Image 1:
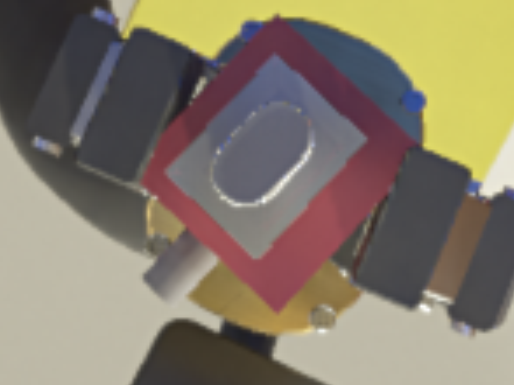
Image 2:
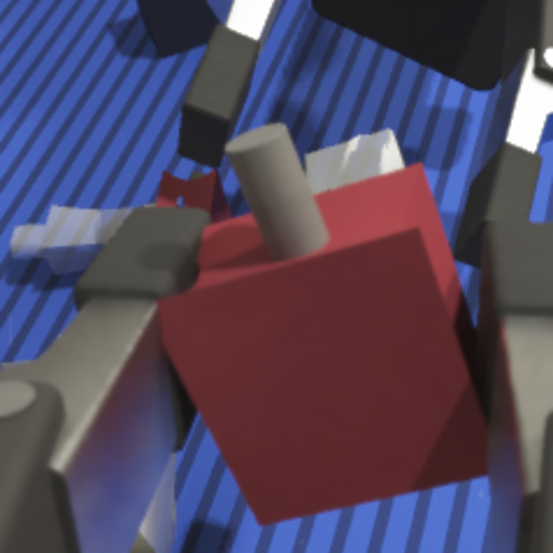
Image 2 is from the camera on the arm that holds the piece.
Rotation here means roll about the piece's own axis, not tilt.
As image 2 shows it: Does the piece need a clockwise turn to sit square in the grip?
Yes
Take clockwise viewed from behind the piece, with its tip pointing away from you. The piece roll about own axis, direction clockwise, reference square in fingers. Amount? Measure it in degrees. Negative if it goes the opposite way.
-20
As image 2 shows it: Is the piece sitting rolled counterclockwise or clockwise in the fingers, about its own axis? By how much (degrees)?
20 deg counterclockwise
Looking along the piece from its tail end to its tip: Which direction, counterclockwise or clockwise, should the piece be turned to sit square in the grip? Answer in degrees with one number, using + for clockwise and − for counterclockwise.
20
